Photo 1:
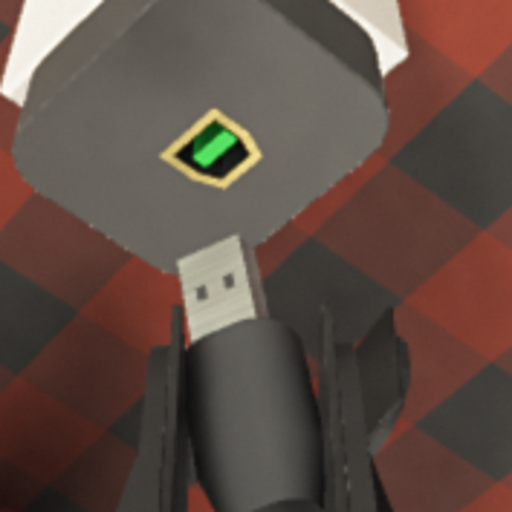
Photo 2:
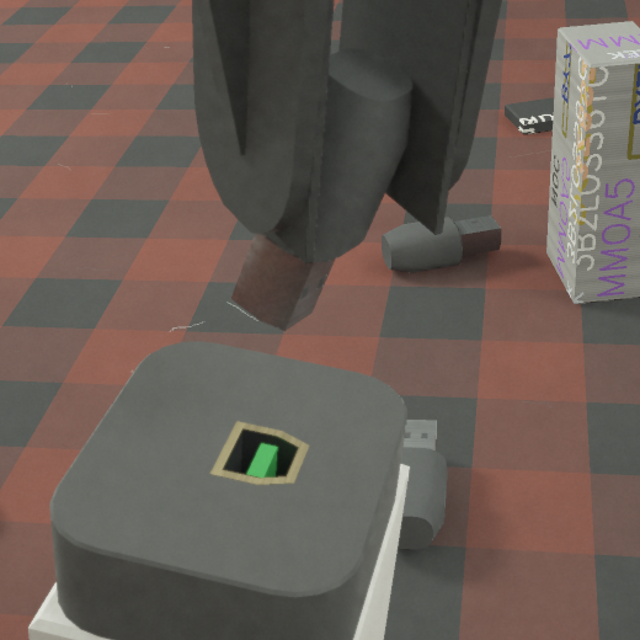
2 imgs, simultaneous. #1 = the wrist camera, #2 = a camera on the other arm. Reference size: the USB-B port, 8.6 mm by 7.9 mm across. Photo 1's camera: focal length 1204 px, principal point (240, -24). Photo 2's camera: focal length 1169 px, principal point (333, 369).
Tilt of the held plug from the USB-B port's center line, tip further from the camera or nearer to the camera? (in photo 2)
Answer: further
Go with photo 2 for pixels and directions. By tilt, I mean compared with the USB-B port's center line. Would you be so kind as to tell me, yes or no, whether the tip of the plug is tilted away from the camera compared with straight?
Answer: Yes
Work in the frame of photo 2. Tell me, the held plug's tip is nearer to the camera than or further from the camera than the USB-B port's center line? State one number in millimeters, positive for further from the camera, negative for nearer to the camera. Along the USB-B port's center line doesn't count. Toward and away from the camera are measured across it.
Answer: 1.7
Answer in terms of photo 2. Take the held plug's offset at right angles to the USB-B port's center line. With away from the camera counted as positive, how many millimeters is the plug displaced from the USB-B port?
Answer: 1.7 mm
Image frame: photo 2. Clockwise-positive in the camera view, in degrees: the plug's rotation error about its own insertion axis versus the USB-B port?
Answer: 19.8°
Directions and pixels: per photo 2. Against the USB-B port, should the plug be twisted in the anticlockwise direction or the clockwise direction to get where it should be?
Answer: anticlockwise
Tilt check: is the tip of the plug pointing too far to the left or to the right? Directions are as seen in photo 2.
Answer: left
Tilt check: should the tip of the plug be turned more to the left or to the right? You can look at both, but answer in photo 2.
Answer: right
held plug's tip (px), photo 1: (221, 259)
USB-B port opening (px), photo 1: (214, 152)
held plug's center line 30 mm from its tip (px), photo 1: (271, 507)
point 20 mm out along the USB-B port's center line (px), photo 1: (212, 257)
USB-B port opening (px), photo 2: (262, 455)
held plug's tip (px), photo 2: (274, 305)
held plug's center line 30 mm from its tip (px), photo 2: (363, 86)
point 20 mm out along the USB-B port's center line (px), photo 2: (269, 324)
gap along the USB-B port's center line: 21.6 mm
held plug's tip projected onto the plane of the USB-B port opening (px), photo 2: (266, 447)
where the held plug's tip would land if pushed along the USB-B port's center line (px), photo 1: (223, 144)
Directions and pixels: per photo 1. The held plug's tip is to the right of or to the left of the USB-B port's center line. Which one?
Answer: right
